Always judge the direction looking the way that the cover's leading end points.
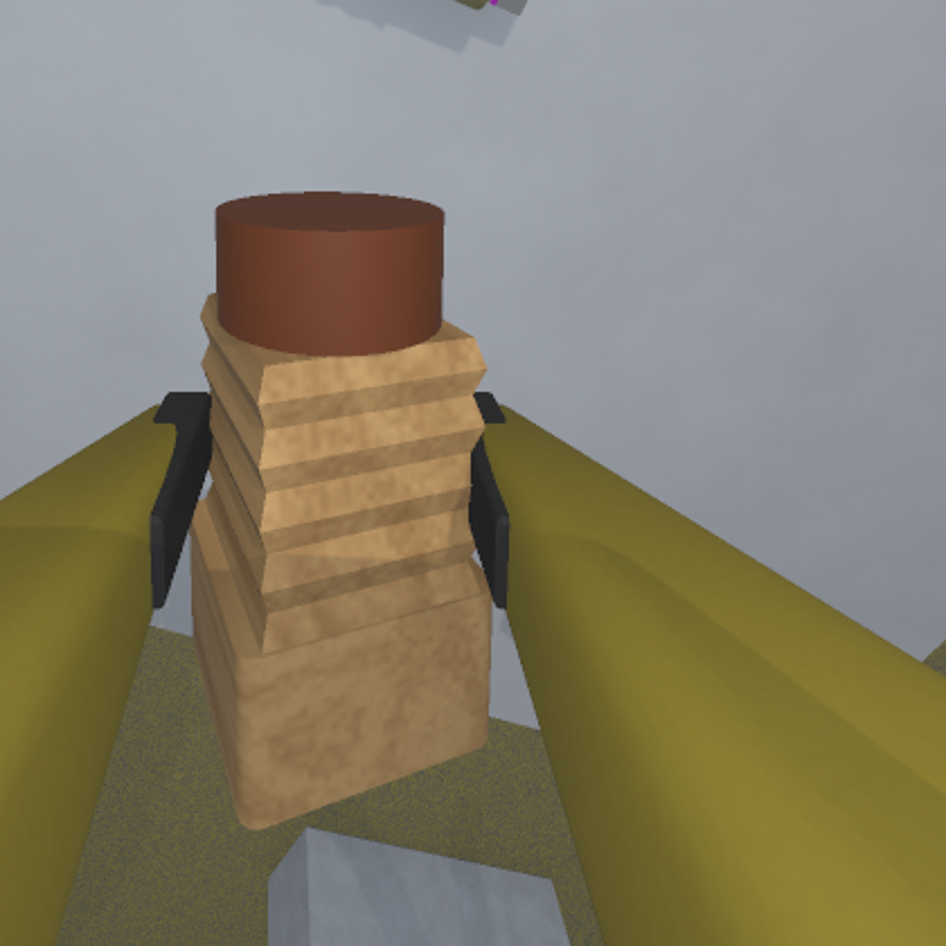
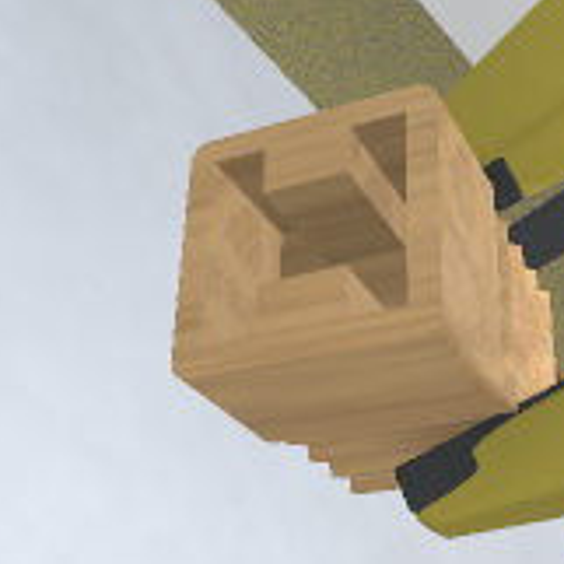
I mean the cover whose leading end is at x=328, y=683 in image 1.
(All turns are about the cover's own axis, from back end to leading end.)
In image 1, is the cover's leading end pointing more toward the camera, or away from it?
Away
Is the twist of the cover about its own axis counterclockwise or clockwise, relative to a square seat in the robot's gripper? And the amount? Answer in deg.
21° counterclockwise
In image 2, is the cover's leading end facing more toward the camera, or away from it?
Toward
